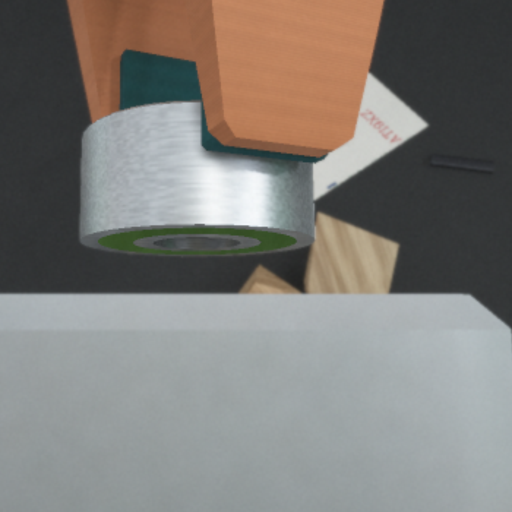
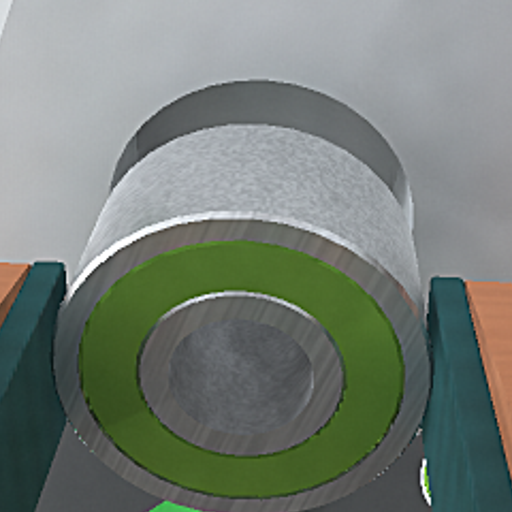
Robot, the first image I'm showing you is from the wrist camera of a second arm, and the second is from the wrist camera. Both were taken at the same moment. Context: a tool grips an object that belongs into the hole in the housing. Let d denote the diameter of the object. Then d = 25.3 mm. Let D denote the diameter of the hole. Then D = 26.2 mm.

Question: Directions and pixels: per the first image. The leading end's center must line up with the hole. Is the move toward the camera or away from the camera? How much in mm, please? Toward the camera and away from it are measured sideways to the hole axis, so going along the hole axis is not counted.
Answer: 0 mm
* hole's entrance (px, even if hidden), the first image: [197, 305]
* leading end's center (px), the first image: [196, 243]
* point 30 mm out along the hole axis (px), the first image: [196, 42]
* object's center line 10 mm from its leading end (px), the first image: [196, 154]
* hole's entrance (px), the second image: [260, 218]
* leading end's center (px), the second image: [254, 267]
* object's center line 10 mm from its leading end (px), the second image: [242, 362]
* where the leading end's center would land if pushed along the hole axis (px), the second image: [260, 218]
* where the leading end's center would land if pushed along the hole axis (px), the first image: [197, 305]
